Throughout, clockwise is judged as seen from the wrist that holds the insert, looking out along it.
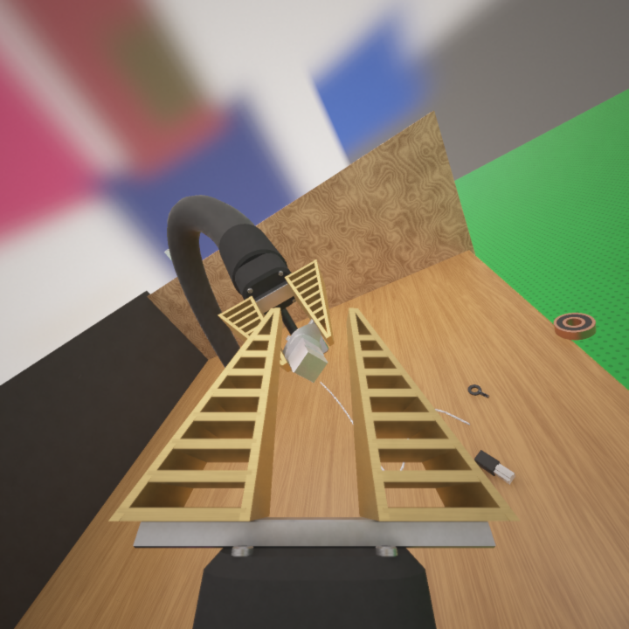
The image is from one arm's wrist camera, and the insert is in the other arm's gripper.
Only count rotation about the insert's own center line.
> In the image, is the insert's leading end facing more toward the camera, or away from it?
Toward
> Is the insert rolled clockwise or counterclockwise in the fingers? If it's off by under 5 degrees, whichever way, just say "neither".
Clockwise
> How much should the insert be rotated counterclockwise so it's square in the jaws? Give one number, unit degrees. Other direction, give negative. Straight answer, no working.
27
